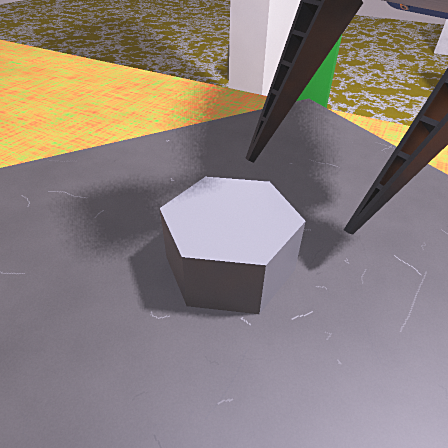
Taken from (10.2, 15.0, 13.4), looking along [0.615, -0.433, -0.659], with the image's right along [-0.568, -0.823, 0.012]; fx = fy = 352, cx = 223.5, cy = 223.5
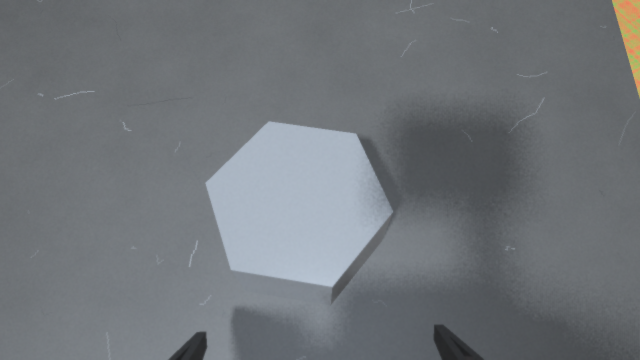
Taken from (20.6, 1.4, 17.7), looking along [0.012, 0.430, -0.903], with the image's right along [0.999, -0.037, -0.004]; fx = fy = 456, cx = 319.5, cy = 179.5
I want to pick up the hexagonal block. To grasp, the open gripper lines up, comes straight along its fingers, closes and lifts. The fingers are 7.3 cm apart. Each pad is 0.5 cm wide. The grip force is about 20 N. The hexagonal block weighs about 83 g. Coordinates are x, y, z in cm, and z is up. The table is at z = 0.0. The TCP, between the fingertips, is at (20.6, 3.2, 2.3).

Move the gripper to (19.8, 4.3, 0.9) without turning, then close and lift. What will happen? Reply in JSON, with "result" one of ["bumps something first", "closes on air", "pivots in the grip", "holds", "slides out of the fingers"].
{"result": "closes on air"}
